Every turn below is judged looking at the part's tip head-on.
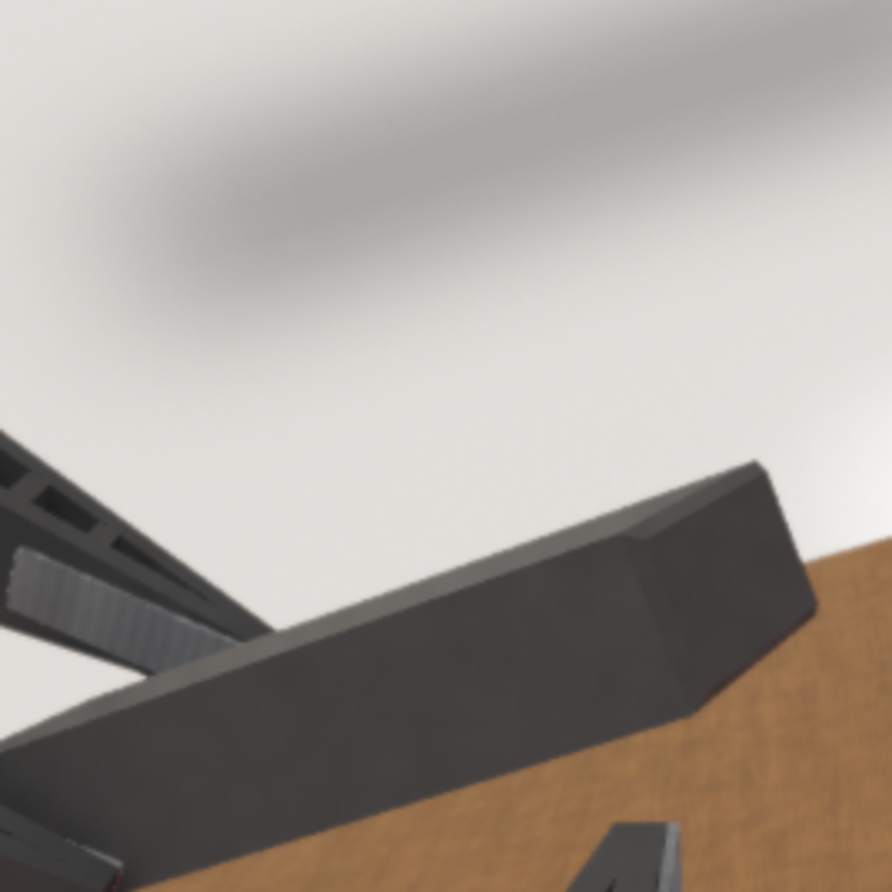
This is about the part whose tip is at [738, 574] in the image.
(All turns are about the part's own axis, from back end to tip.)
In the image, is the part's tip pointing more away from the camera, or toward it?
toward

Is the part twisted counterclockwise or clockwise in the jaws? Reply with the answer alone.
clockwise
